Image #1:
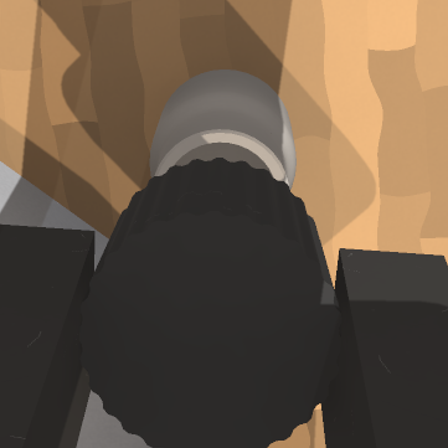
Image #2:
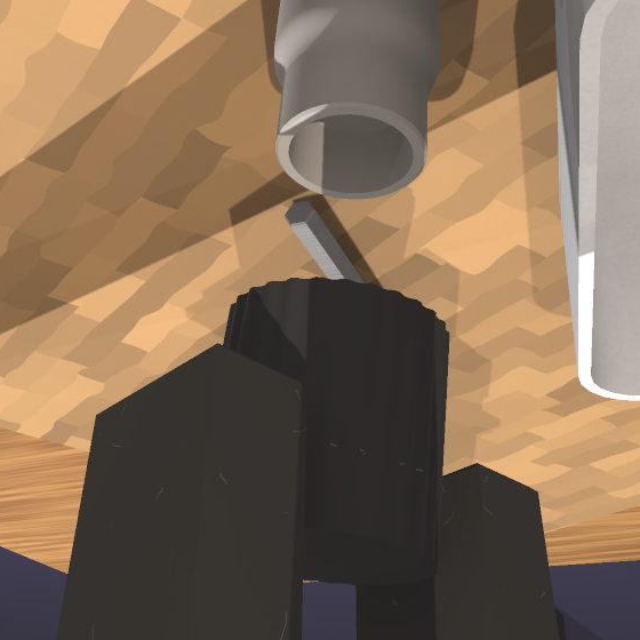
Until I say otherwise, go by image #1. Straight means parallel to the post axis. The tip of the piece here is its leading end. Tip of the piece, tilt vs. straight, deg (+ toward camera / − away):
-4.7°
